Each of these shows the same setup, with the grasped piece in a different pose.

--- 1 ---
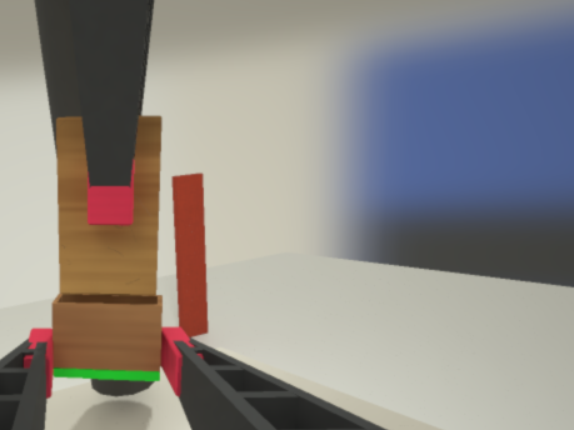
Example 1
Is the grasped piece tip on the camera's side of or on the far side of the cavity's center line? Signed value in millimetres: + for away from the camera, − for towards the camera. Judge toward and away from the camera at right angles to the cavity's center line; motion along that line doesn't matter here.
-0.4
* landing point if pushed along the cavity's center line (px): [108, 299]
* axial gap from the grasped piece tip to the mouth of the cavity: 2.4 mm

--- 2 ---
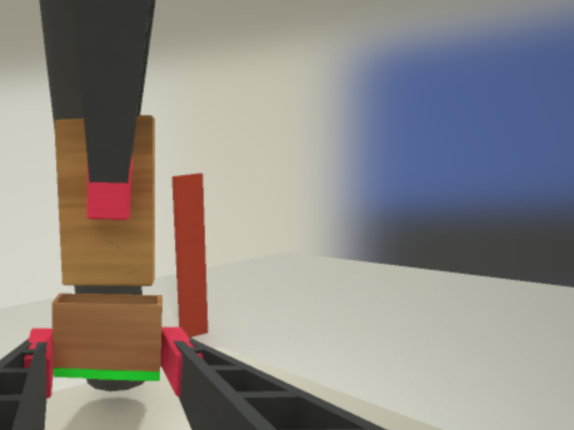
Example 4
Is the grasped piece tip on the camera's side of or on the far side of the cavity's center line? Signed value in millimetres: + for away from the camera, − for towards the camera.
10.3
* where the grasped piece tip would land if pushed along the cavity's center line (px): [108, 291]
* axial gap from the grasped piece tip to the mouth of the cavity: 2.9 mm

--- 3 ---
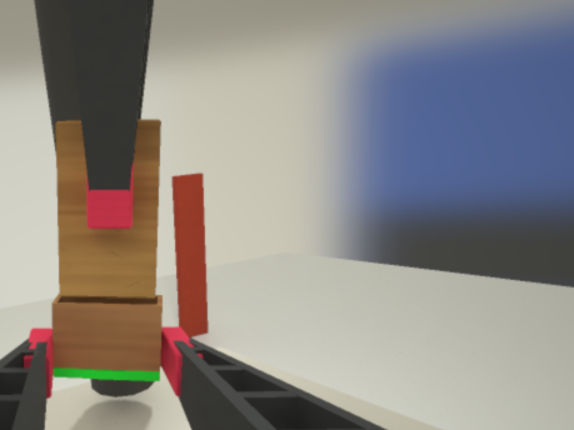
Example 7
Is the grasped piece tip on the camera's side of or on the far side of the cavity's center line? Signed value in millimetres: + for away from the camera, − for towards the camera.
0.0
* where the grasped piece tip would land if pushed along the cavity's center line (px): [108, 299]
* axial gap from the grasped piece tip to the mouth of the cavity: 1.5 mm

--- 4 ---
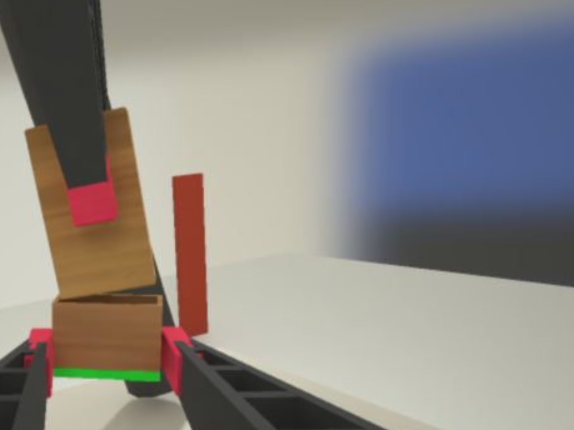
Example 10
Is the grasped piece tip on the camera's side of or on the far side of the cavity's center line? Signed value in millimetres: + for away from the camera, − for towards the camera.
-0.3
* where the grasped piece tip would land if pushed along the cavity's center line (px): [109, 299]
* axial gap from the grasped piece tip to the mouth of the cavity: 3.1 mm

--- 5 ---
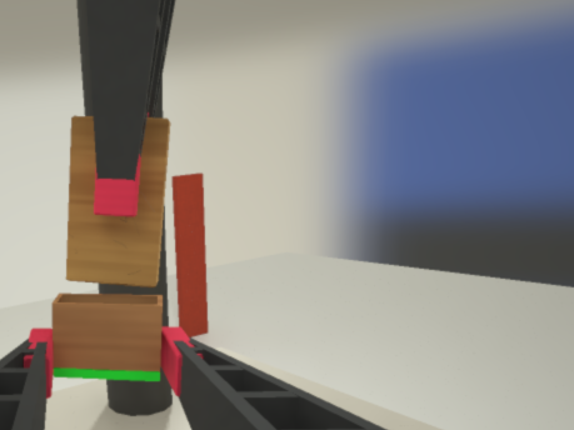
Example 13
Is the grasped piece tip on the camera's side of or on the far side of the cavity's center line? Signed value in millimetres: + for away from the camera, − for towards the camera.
11.6
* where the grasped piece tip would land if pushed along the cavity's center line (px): [112, 290]
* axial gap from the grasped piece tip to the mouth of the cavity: 3.0 mm

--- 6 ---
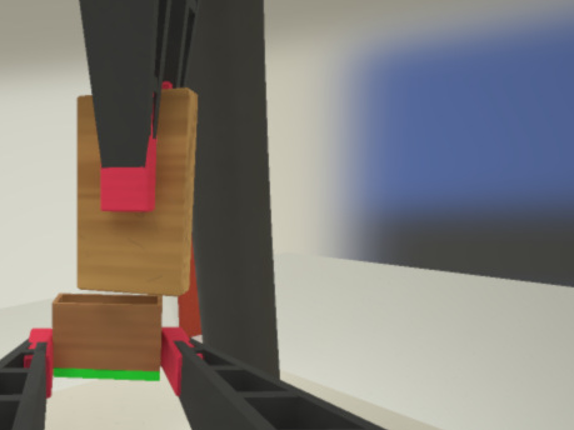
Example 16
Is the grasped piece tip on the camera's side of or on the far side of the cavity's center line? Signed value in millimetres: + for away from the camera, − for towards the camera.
-18.1
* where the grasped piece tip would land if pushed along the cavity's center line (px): [132, 315]
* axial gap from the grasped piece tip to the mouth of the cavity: 6.9 mm
